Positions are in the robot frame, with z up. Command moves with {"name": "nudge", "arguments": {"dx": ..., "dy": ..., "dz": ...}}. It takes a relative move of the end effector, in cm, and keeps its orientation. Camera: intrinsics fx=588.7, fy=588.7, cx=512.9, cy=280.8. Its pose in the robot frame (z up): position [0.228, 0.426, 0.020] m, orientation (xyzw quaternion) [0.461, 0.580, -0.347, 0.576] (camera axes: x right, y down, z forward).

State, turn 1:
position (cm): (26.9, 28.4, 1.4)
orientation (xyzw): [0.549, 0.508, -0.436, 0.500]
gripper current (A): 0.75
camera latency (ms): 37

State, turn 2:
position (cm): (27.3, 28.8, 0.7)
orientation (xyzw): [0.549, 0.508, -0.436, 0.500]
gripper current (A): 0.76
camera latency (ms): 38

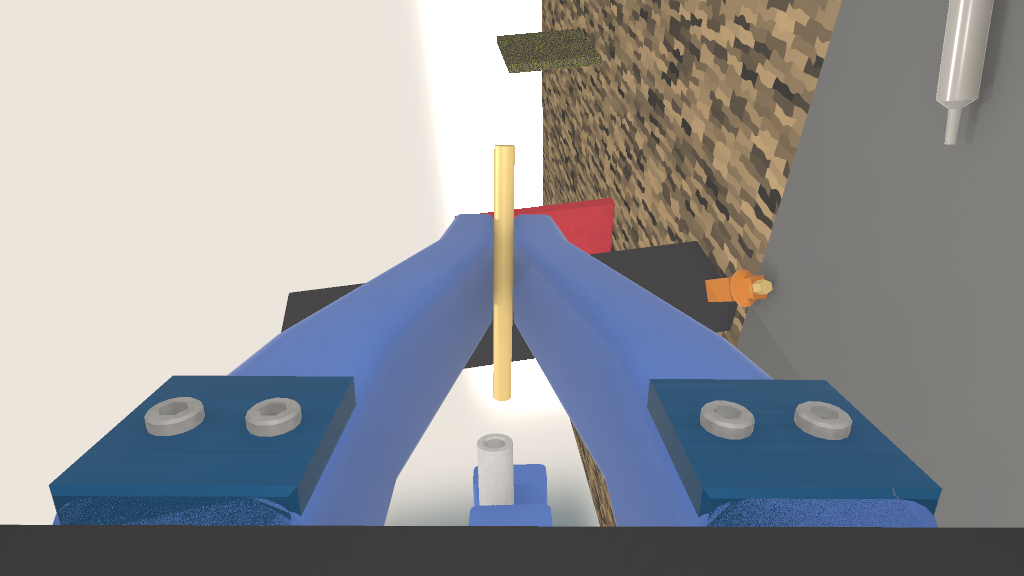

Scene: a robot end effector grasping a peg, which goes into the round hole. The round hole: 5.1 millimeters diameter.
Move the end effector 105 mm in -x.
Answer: {"name": "nudge", "arguments": {"dx": -10.5, "dy": 0.0, "dz": 0.0}}
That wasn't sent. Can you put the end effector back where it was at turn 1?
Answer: {"name": "nudge", "arguments": {"dx": -0.4, "dy": -0.4, "dz": 0.7}}
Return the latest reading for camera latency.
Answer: 38 ms
